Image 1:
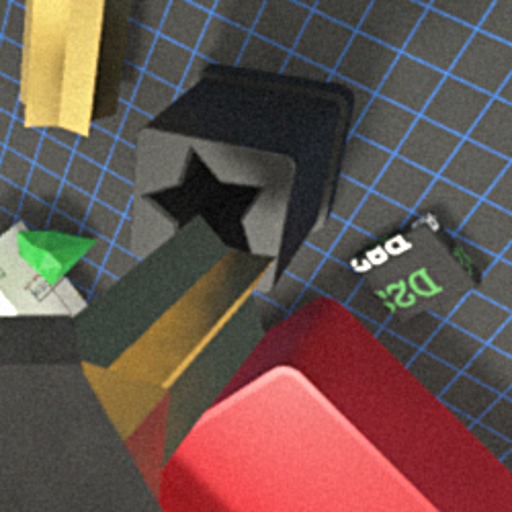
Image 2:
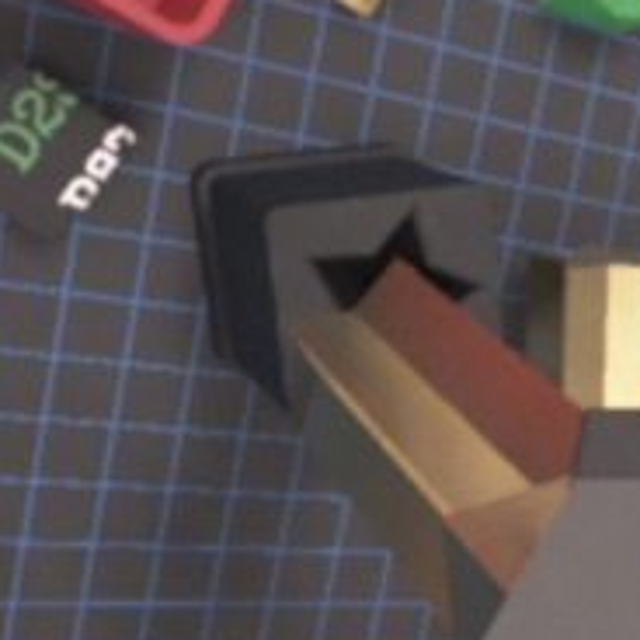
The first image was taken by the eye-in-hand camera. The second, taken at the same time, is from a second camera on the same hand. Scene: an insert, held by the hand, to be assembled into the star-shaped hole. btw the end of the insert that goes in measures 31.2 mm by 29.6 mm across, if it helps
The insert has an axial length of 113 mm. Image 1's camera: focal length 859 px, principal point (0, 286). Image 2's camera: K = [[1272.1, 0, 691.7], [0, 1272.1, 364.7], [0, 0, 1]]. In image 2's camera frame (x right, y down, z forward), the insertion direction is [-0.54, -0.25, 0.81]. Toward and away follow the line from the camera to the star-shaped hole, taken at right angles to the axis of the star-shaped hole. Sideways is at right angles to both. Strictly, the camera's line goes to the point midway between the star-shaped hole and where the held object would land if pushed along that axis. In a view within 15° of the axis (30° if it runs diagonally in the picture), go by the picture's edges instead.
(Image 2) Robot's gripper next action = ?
Swing the insert's tail end 7° up in the image, pivoting on its tip. Turn it 3° clockwise, as seen from its tail end. Shift the insert 14.0 mm right. Then guide it straight in.
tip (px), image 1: (213, 282)
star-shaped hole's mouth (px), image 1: (204, 211)
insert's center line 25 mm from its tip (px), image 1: (170, 325)
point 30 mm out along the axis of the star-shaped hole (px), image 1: (157, 263)
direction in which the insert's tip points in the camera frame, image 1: [0.54, -0.36, 0.76]
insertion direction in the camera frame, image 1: [0.54, -0.47, 0.70]
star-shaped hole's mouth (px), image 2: (394, 303)
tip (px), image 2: (376, 358)
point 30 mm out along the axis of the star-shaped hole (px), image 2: (459, 343)
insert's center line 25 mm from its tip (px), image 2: (440, 423)
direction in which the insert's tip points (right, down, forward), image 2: [-0.54, -0.36, 0.76]
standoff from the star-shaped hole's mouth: 30.6 mm
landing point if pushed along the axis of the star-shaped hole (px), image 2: (317, 315)
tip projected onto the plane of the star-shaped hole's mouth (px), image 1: (257, 225)
